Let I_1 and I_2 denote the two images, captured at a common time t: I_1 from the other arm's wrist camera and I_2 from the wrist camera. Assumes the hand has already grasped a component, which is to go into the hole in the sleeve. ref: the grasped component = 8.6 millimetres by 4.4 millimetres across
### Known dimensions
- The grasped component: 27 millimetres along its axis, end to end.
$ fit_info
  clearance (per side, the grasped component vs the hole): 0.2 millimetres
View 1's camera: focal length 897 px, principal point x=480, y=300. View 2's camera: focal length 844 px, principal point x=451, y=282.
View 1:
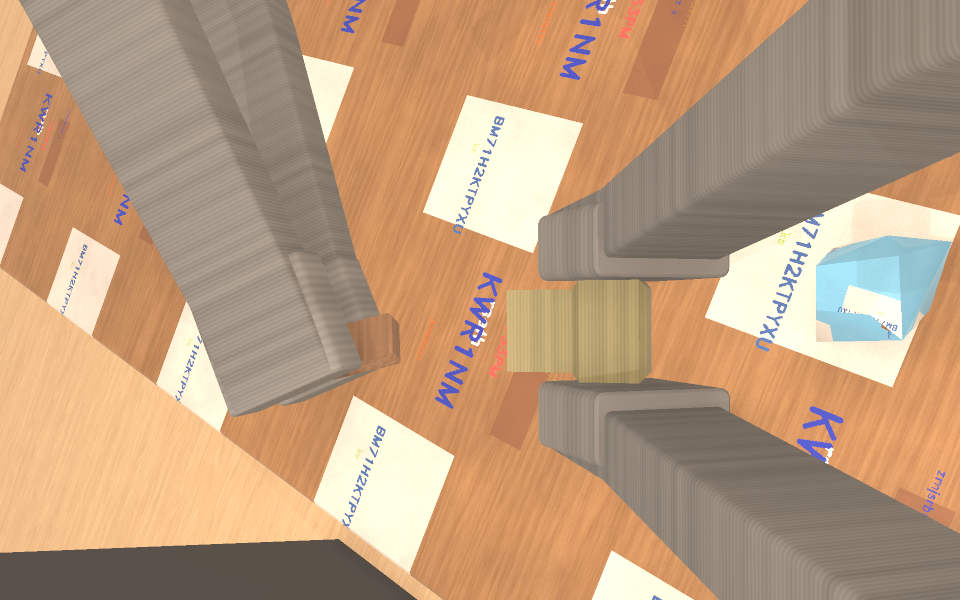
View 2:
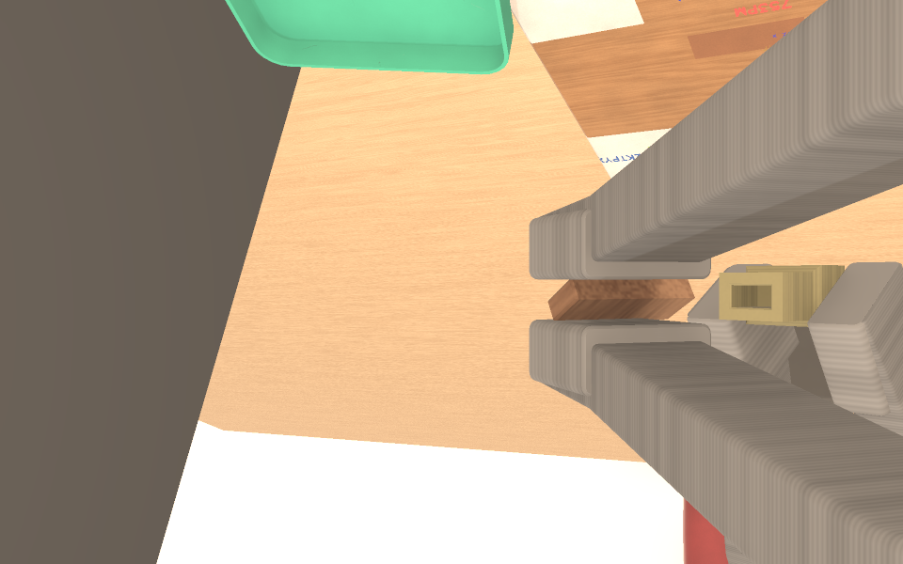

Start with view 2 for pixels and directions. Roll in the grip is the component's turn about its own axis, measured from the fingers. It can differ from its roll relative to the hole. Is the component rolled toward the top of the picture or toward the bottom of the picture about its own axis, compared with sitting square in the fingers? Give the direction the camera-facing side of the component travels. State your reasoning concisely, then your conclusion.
Across its tip, its midline runs from x=676, y=290 to x=682, y=306
Square in the fingers, that would run from x=679, y=289 to x=679, y=307
So it's rolled about 29° toward the top of the picture
=> up
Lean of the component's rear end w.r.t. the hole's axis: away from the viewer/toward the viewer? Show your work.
Tip at x=679, y=298
20 mm back along its center line: x=591, y=299
If it were straight, that would be at x=610, y=300
The difference has a component of 20.7 px away from the viewer
At about 4.41 px/mm, that's 20.7 / 4.41 = 4.7 mm
Its rear end leans asin(4.7 / 20) = 14° that way, so its tip points toward the viewer
=> away
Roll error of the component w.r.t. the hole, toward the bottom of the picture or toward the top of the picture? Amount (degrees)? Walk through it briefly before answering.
Across its tip, its midline runs from x=676, y=290 to x=682, y=306
Matched to the hole, that would run from x=679, y=289 to x=679, y=307
So it's rolled about 29° toward the top of the picture
=> up, 29°
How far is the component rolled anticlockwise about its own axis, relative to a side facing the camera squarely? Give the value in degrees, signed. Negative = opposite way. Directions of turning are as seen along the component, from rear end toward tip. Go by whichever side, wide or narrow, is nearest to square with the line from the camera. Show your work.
Across its tip, its midline runs from x=676, y=290 to x=682, y=306
Square to the camera, that would run from x=678, y=289 to x=679, y=307
So it's rolled about 28° anticlockwise
=> 28
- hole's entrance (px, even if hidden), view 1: x=513, y=330
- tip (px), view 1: x=396, y=337
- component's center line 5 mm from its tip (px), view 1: x=371, y=343
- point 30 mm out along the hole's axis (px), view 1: x=356, y=329
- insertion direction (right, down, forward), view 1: [0.97, 0.00, -0.25]
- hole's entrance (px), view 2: x=749, y=296
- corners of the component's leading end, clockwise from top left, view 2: x=664, y=300, x=688, y=280, x=694, y=296, x=670, y=315
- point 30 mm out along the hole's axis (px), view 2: x=660, y=299
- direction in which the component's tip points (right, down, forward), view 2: [0.90, 0.00, 0.44]
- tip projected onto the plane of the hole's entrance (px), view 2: x=743, y=296
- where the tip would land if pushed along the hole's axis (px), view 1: x=513, y=338
